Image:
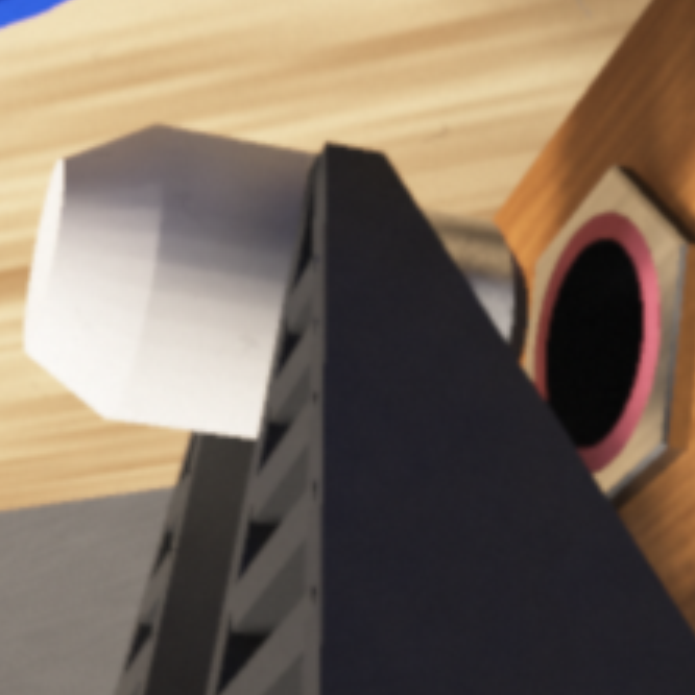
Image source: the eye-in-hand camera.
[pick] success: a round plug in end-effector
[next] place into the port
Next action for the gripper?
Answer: It's lined up and straight, so guide it straight in.
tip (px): (497, 327)
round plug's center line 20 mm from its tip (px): (275, 291)
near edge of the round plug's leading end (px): (527, 332)
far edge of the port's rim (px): (546, 334)
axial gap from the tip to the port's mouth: 9.0 mm
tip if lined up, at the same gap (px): (497, 326)
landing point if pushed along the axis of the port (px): (591, 343)
